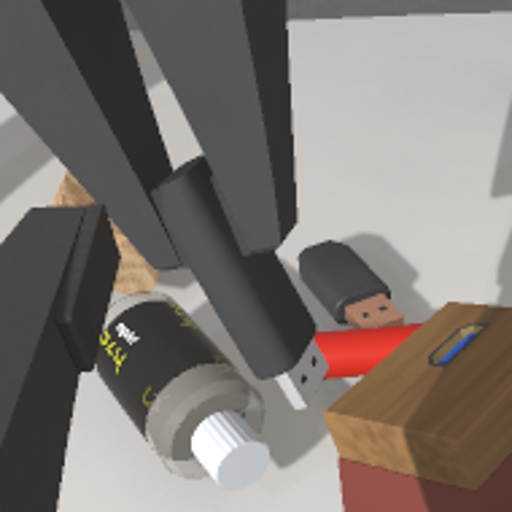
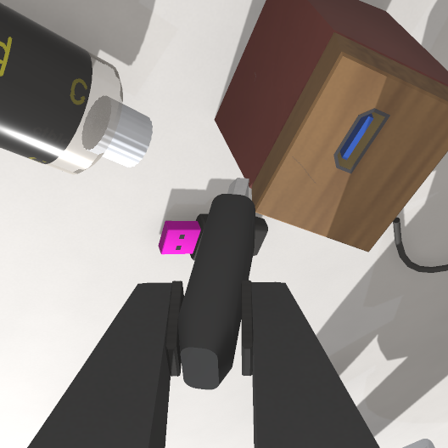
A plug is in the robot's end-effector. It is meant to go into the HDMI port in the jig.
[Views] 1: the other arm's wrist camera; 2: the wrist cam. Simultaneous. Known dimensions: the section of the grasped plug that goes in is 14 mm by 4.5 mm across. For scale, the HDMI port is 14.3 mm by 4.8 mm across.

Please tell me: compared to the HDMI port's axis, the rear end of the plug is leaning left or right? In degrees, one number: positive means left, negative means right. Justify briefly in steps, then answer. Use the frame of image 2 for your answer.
Tip at [239, 202]
50 mm back along its center line: [200, 367]
If it were straight, that would be at [244, 368]
The difference has a component of 42.6 px left
At about 5.58 px/mm, that's 42.6 / 5.58 = 7.6 mm
Its rear end leans asin(7.6 / 50) = 9° that way, so its tip points right
Answer: 9
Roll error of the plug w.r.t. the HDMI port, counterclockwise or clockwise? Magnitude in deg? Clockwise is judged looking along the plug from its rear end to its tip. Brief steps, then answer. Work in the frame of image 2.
Across its tip, its midline runs from [230, 201] to [248, 202]
Matched to the HDMI port, that would run from [230, 198] to [247, 206]
So it's rolled about 24° counterclockwise
Answer: counterclockwise, 24 deg
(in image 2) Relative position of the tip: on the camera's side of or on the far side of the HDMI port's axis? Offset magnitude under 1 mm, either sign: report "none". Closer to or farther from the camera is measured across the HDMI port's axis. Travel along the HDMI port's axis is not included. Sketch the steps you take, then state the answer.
Image 2: tip at [239, 202], HDMI port at [357, 140]
Image 1: tip at [309, 389], HDMI port at [455, 343]
Let g be the gap along the axis, d the offset away from image 2's camera, and s the offset to the right in image 2
s ≈ -29.2 mm
In image 2 it looks 3.1 mm out along the axis: 0.52 g + 0.83 d + 0.18 s = 3.1
In image 1 it looks 0.1 mm out along the axis: 0.88 g - 0.47 d - 0.07 s = 0.1
Solving: g = 2.4 mm, d = 8.6 mm
Answer: far side
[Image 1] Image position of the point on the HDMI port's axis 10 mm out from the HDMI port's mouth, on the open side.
[442, 301]
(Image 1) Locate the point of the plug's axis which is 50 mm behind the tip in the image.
[183, 171]
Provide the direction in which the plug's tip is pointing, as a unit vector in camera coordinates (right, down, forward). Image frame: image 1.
[0.43, 0.85, 0.31]
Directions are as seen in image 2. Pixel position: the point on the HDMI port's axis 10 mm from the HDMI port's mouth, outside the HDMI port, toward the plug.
[366, 164]
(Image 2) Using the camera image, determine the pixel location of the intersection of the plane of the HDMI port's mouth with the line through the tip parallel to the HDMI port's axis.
[239, 196]
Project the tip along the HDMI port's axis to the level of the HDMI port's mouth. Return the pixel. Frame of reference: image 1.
[313, 399]
